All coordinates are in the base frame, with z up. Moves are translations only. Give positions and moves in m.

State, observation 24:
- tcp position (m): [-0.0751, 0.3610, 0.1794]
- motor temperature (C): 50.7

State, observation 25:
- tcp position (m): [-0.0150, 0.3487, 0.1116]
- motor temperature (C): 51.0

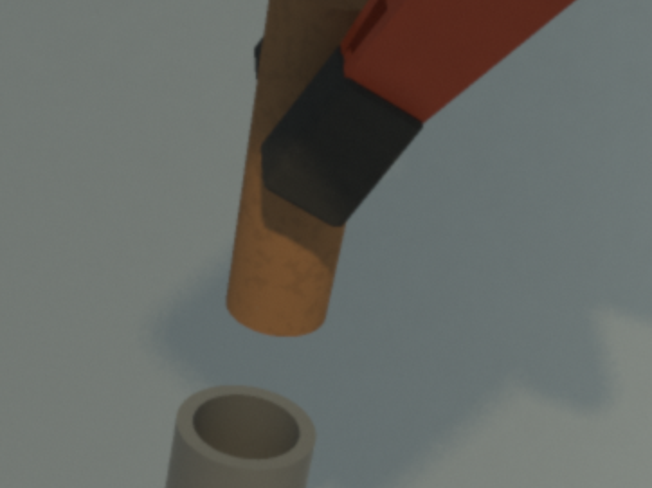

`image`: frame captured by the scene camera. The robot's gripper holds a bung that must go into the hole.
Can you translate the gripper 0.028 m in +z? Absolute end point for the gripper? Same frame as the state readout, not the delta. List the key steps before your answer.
Now at [-0.0150, 0.3487, 0.1116]
Move by [0.0000, 0.0000, 0.0280]
x: -0.0150 + 0.0000 = -0.0150
y: 0.3487 + 0.0000 = 0.3487
z: 0.1116 + 0.0280 = 0.1396
So: [-0.0150, 0.3487, 0.1396]
